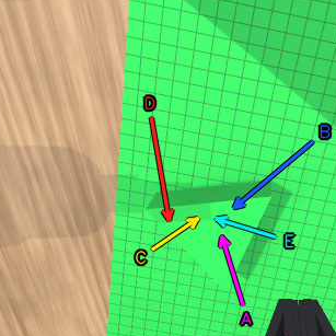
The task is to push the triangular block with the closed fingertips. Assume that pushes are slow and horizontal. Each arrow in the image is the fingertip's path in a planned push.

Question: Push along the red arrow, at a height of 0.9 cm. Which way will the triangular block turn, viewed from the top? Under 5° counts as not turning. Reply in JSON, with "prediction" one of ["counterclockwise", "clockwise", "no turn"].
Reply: {"prediction": "counterclockwise"}
